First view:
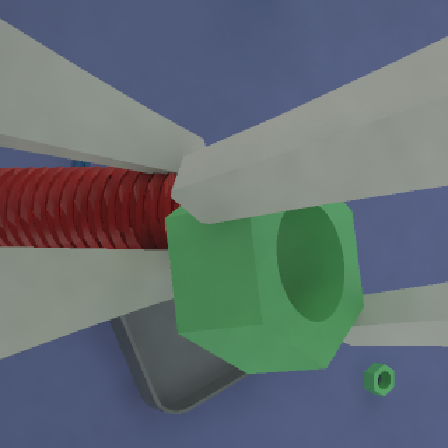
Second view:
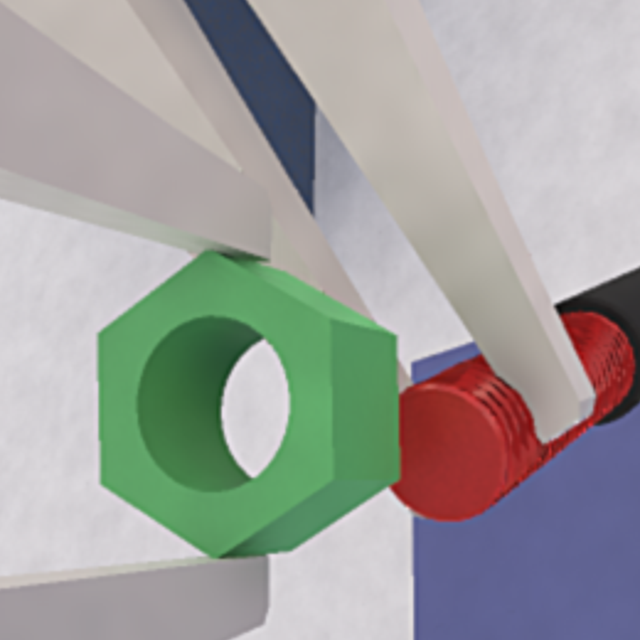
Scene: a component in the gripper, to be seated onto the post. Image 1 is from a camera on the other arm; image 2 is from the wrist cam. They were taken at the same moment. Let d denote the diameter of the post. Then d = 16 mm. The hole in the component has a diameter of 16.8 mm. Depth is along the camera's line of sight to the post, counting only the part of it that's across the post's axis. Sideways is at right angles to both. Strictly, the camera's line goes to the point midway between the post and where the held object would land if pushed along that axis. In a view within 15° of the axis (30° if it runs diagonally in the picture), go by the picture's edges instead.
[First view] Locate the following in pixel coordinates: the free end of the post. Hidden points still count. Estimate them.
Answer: (245, 213)
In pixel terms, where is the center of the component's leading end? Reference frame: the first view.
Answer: (234, 272)
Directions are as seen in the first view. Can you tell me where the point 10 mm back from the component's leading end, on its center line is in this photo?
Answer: (291, 263)
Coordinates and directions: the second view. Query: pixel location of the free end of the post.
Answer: (438, 455)
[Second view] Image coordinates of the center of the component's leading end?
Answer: (290, 411)
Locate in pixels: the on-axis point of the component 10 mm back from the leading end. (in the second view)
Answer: (233, 406)
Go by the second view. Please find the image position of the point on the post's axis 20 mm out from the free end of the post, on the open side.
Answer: (347, 512)
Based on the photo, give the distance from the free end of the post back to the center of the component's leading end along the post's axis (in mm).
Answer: 4.2
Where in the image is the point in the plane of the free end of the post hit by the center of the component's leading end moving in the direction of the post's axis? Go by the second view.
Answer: (310, 403)
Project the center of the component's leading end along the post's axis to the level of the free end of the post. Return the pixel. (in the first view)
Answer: (207, 271)
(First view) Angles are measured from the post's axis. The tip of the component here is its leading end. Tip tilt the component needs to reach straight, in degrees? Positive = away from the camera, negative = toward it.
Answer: -14°
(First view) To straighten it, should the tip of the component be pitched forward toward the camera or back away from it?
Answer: The tip should be pitched forward toward the camera.
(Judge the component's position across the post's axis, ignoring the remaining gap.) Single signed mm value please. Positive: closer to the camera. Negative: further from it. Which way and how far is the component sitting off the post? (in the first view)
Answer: 12.8
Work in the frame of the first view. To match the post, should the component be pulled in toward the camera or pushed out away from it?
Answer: Pushed out
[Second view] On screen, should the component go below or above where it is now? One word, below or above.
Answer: below
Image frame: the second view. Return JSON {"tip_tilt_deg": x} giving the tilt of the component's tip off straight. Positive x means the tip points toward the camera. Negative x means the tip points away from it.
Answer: {"tip_tilt_deg": -7}
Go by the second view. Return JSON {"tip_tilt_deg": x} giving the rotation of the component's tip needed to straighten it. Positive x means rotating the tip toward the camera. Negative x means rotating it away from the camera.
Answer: {"tip_tilt_deg": 7}
